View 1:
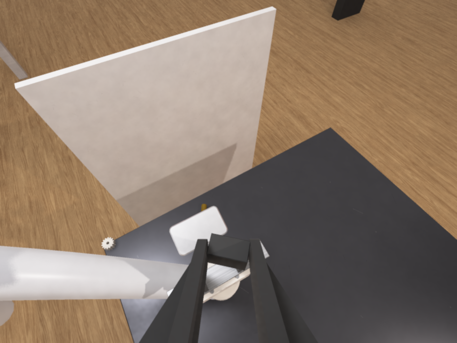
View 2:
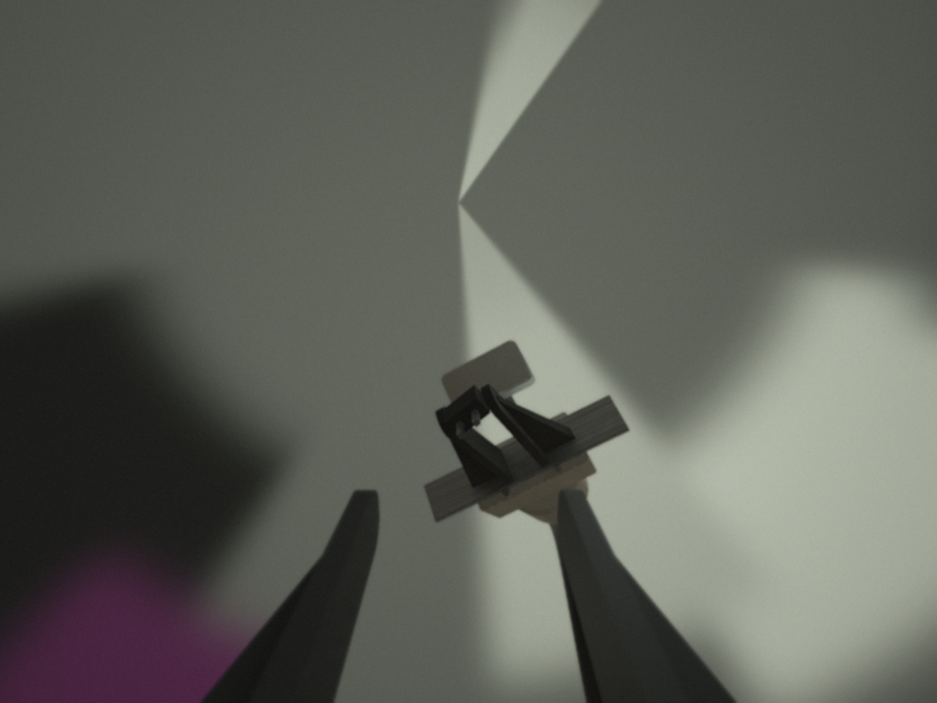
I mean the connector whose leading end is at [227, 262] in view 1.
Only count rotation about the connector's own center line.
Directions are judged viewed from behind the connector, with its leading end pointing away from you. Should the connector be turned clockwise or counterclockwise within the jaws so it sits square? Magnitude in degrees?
11 degrees counterclockwise
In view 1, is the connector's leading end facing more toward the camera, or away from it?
Away
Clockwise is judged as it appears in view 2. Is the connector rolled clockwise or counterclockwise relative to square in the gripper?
Counterclockwise
